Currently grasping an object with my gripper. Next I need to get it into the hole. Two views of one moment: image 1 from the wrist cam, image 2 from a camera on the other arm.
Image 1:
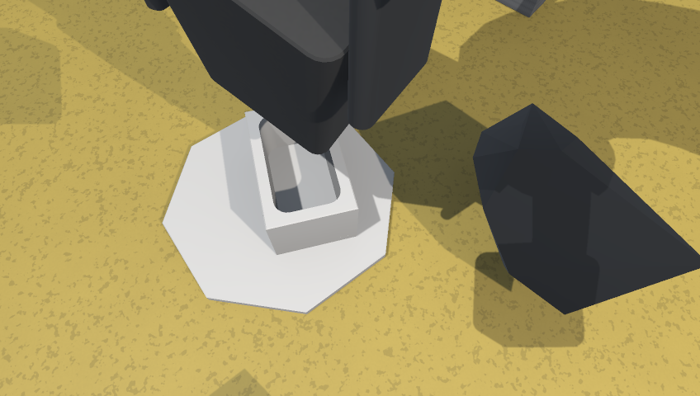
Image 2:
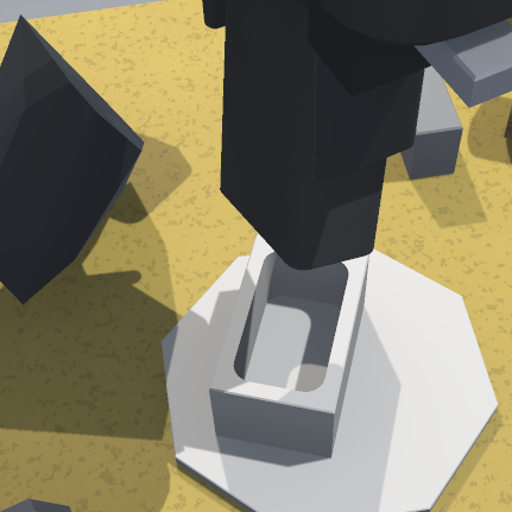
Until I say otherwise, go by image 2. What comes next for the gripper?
Swing the object's rear end 4° left and 19° towards the camera, pivoting on its lower end. Twist it 40° clockwise, as seen from its rear end. Move the object 1.9 mm towards the camera. Then push it straight in.
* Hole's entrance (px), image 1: (298, 157)
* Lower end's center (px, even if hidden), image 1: (285, 87)
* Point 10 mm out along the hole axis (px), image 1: (295, 141)
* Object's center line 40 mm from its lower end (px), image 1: (273, 2)
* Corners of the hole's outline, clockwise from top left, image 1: (256, 117), (317, 106), (343, 200), (275, 215)
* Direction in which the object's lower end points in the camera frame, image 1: [-0.09, 0.13, 0.99]
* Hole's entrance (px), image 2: (292, 317)
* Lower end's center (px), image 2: (293, 218)
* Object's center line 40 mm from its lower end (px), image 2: (307, 55)
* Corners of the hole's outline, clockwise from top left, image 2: (267, 247), (351, 262), (321, 395), (229, 377)
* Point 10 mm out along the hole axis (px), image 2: (292, 296)
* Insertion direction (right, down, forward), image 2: [0.00, 0.56, 0.83]
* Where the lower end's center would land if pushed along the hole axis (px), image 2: (294, 311)
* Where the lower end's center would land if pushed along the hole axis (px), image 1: (299, 161)
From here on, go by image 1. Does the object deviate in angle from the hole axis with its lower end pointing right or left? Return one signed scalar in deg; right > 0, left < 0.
-1
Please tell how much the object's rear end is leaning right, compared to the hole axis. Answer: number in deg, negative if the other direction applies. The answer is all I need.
1
